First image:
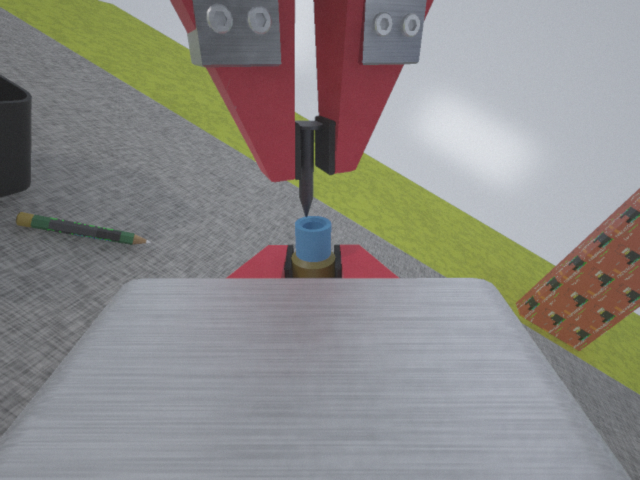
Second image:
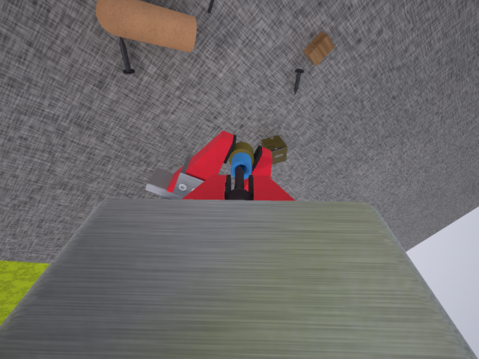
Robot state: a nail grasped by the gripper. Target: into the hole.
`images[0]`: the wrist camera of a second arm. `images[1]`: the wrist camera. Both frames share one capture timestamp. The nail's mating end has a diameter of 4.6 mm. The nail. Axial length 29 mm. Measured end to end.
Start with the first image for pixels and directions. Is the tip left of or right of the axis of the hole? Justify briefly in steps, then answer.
Tip at (306, 216), hole at (313, 223)
Gap along the axis ≈ 1.0 mm
Pushed straight in, it lands at (306, 219)
Its miss has a component of 6.5 px left
Scale that way ≈ 3.1 px/mm
Offset = 6.5 / 3.1 = 2.1 mm
Answer: Left
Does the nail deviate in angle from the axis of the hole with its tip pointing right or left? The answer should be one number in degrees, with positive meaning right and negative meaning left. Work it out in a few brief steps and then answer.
Tip at (306, 216)
20 mm back along its center line: (306, 155)
If it were straight, that would be at (304, 155)
The difference has a component of 1.2 px right
At about 3.37 px/mm, that's 1.2 / 3.37 = 0.4 mm
Its tail end leans asin(0.4 / 20) = 1° that way, so its tip points left
Answer: -1
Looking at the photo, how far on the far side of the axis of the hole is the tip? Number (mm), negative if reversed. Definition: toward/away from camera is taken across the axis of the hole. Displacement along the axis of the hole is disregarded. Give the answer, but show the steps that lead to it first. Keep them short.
The first image: tip at (306, 216), hole at (313, 223)
The second image: tip at (239, 166), hole at (241, 170)
Let g be the gap along the axis, d the offset away from the first image's camera, and s the offset to the right in the first image
s ≈ -2.1 mm
In the first image it looks 2.1 mm out along the axis: 0.9 g + 0.44 d = 2.1
In the second image it looks -2.5 mm out along the axis: 0.51 g - 0.81 d + 0.3 s = -2.5
Solving: g = 0.9 mm, d = 2.9 mm
Answer: 2.9
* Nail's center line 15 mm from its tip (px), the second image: (239, 181)
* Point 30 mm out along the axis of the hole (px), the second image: (239, 204)
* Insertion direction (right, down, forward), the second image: [0.02, -0.53, 0.84]
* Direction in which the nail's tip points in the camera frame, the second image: [0.01, -0.54, 0.84]
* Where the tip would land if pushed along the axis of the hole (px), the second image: (239, 165)
